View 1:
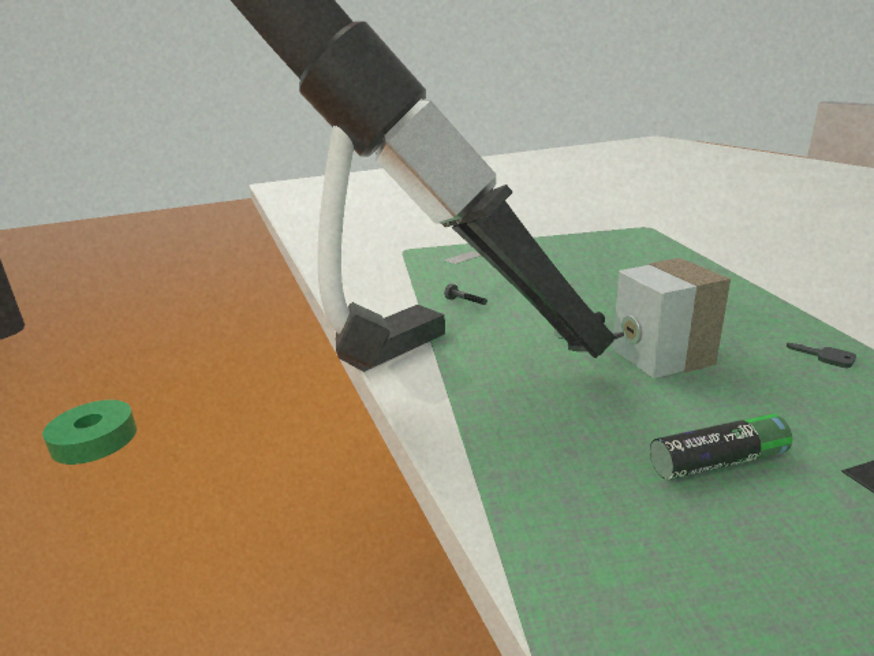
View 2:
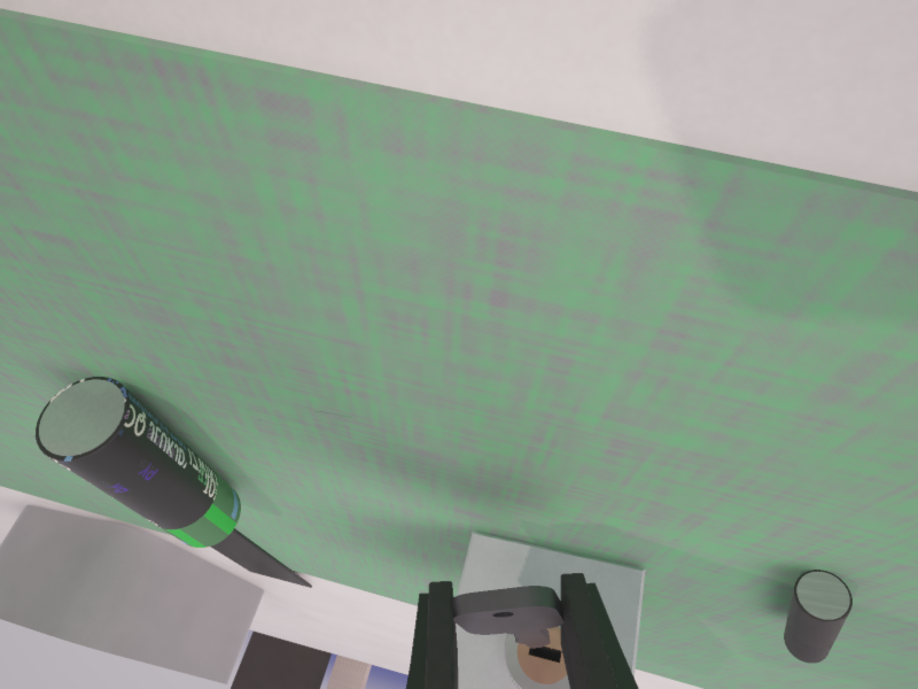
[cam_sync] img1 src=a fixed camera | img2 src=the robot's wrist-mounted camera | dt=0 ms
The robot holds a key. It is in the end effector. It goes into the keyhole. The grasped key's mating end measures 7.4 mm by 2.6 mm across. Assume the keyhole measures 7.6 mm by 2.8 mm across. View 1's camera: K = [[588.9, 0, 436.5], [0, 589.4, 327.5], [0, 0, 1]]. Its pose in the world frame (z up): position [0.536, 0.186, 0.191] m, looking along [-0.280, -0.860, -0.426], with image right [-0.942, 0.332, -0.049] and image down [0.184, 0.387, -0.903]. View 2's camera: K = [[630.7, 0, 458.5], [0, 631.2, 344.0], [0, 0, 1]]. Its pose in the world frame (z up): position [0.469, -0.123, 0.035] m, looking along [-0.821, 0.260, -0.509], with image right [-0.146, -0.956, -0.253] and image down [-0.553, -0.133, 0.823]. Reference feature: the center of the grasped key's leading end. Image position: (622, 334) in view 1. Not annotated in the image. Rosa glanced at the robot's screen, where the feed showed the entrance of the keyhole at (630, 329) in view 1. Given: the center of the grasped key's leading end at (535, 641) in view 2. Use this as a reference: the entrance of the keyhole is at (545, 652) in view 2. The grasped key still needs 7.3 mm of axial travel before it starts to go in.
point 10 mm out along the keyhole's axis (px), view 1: (617, 332)
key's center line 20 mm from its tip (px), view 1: (599, 341)
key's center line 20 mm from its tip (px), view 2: (519, 623)
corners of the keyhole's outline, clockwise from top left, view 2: (530, 642), (561, 650), (559, 663), (528, 654)
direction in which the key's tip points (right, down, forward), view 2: [0.26, 0.56, 0.79]
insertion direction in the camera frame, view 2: [0.15, 0.55, 0.82]
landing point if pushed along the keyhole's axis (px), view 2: (537, 646)
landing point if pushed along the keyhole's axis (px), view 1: (631, 332)
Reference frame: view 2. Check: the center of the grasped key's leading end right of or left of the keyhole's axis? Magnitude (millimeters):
1.8 mm left
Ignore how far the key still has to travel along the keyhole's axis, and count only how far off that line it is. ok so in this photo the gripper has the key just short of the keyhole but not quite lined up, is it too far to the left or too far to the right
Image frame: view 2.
too far to the left
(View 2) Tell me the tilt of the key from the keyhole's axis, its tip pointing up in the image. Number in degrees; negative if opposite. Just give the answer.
-1
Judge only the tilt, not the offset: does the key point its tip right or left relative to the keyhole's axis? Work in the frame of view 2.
right
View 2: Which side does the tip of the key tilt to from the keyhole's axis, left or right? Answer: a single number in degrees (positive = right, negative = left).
7
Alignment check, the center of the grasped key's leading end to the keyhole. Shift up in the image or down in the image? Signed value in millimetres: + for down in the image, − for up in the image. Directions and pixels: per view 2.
1.3
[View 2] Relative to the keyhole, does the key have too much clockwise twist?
No.
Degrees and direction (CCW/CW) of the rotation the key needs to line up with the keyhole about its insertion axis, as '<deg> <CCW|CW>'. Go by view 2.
18 CW
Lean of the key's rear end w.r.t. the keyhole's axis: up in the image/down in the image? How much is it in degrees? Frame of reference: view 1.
3° down
